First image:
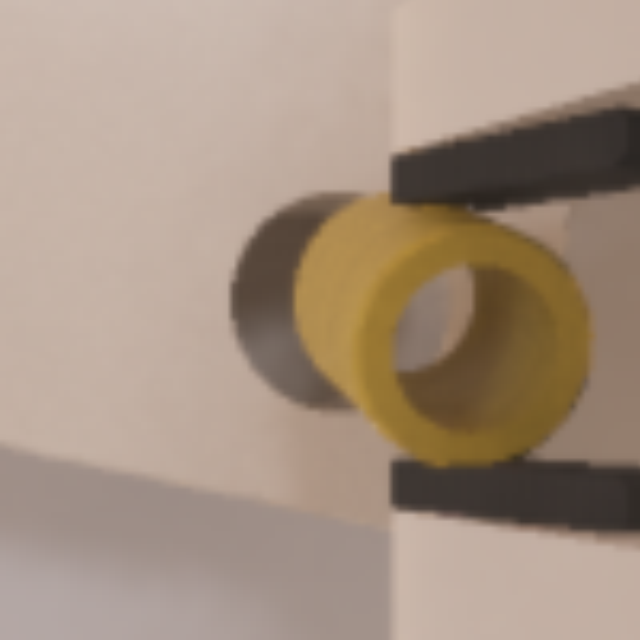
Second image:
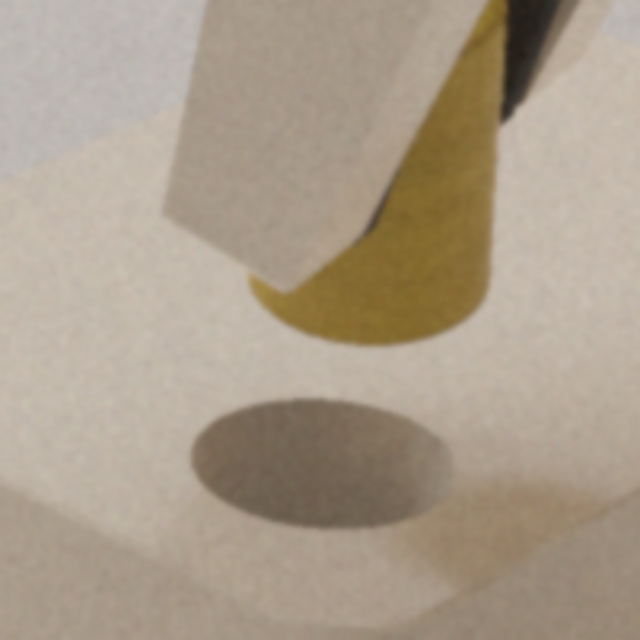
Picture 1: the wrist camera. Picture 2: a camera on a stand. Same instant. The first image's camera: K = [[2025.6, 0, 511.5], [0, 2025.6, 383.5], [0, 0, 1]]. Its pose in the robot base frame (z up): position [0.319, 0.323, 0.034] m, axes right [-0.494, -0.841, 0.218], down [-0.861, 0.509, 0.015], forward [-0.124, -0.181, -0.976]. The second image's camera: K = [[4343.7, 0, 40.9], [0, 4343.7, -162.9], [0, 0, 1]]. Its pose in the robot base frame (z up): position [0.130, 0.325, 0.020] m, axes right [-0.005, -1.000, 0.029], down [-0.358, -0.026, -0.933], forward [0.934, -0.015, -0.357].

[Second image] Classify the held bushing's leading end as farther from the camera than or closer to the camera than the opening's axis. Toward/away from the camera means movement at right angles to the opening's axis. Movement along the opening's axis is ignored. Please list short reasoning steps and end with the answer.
Leading end at (368, 271), opening at (323, 462)
Gap along the axis ≈ 10.7 mm
Pushed straight in, it lands at (355, 472)
Its miss has a component of 7.9 px closer to the camera
Scale that way ≈ 10.21 px/mm
Offset = 7.9 / 10.21 = 0.8 mm
So: Closer

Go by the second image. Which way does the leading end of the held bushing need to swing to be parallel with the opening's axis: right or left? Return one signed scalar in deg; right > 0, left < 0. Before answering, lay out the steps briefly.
Leading end at (368, 271)
10 mm back along its center line: (374, 95)
If it were straight, that would be at (380, 76)
The difference has a component of 5.0 px left
At about 21.84 px/mm, that's 5.0 / 21.84 = 0.2 mm
Its tail end leans asin(0.2 / 10) = 1° that way, so its leading end points right
So: -1

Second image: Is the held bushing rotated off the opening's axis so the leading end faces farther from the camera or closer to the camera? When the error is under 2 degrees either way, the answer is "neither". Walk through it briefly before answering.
Leading end at (368, 271)
10 mm back along its center line: (374, 95)
If it were straight, that would be at (380, 76)
The difference has a component of 16.3 px closer to the camera
At about 8.87 px/mm, that's 16.3 / 8.87 = 1.8 mm
Its tail end leans asin(1.8 / 10) = 10° that way, so its leading end points farther from the camera
So: Farther
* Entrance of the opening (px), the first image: (341, 302)
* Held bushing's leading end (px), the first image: (402, 298)
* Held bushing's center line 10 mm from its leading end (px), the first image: (447, 329)
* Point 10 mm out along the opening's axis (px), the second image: (334, 275)
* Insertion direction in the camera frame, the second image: [-0.03, 0.93, 0.36]
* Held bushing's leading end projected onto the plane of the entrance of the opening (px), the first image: (371, 303)
